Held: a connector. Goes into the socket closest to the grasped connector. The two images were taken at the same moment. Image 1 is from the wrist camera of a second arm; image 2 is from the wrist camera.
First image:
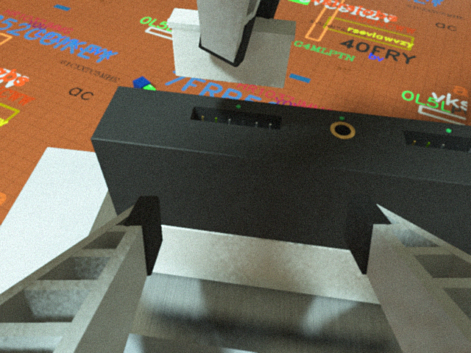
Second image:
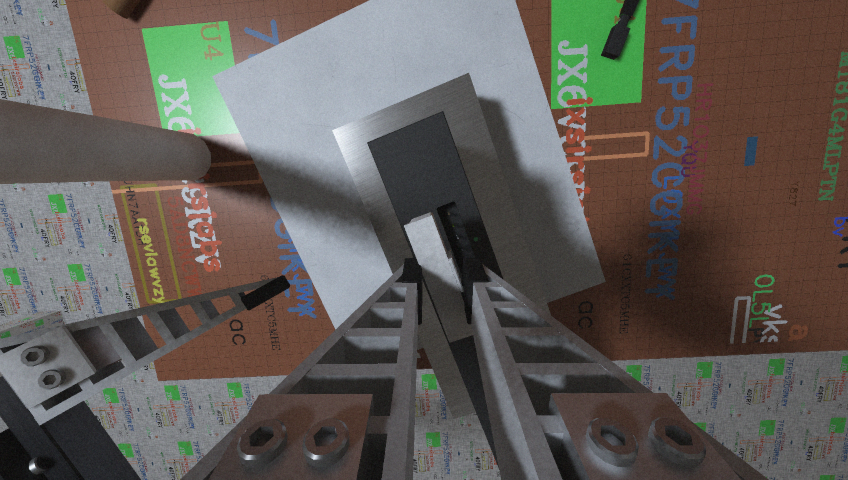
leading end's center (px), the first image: (230, 75)
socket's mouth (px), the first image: (236, 117)
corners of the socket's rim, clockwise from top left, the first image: (193, 106), (282, 116), (281, 130), (189, 119)
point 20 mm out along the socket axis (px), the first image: (238, 79)
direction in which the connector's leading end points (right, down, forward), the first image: [-0.03, 0.64, 0.77]
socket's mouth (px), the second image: (460, 244)
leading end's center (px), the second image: (439, 264)
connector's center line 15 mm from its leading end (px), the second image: (440, 276)
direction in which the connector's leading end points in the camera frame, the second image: [0.03, -0.19, 0.98]
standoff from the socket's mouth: 29 mm
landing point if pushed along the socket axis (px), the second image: (438, 248)
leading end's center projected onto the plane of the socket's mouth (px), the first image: (228, 133)
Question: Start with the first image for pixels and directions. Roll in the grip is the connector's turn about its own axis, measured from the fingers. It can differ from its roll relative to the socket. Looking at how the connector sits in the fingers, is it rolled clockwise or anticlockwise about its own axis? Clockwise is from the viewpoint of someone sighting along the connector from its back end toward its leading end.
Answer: anticlockwise
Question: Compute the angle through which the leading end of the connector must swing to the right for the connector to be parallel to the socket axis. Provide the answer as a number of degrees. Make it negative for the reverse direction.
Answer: 0
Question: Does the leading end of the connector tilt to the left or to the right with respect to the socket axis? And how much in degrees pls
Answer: 0 degrees
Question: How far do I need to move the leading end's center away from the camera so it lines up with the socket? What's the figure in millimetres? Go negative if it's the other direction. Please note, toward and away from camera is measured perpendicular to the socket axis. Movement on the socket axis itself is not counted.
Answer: 10
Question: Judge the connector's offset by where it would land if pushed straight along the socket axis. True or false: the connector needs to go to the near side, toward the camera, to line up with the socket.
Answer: False
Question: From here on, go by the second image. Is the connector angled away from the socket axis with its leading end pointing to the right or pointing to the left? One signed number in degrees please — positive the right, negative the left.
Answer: 0
